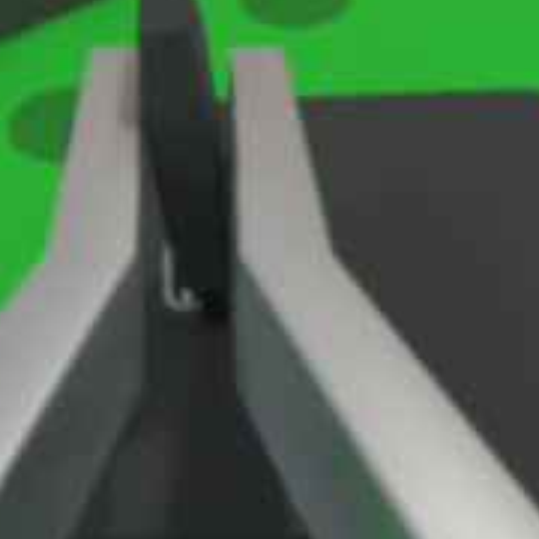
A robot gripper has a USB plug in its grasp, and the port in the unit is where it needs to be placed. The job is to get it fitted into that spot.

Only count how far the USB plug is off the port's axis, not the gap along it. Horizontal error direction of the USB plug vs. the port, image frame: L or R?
R
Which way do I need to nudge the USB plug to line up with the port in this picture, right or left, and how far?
Left, 3 mm
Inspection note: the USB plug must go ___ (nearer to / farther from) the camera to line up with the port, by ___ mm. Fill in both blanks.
Farther from, 3 mm
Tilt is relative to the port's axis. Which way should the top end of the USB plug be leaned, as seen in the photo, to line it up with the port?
Right
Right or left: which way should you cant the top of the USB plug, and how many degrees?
Right, 6 degrees
